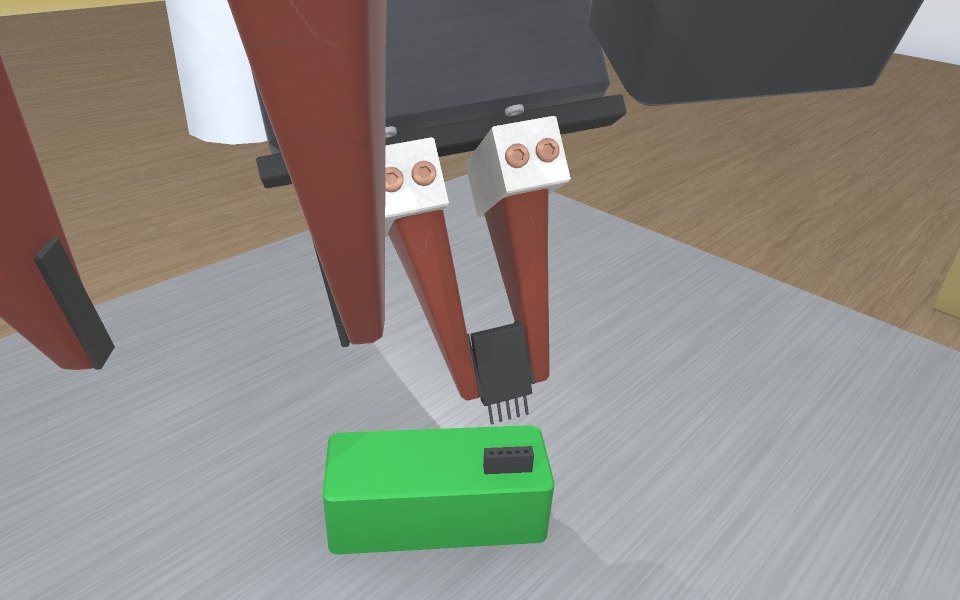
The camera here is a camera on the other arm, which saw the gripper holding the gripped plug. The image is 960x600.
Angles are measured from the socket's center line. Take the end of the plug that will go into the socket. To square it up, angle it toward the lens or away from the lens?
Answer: Away from the lens
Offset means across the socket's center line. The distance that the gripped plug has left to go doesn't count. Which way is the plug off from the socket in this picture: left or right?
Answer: left
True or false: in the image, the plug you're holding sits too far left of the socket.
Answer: True
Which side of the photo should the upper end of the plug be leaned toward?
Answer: The right.
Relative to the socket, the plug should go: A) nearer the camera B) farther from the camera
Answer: B
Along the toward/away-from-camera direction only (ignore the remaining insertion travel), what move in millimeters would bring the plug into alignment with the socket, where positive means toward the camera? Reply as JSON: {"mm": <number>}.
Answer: {"mm": -3.9}
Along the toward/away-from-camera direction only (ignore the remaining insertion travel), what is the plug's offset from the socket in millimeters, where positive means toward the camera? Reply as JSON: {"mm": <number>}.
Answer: {"mm": 3.9}
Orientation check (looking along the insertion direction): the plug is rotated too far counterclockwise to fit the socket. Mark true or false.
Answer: True
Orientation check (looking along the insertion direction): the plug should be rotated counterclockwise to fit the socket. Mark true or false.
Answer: False
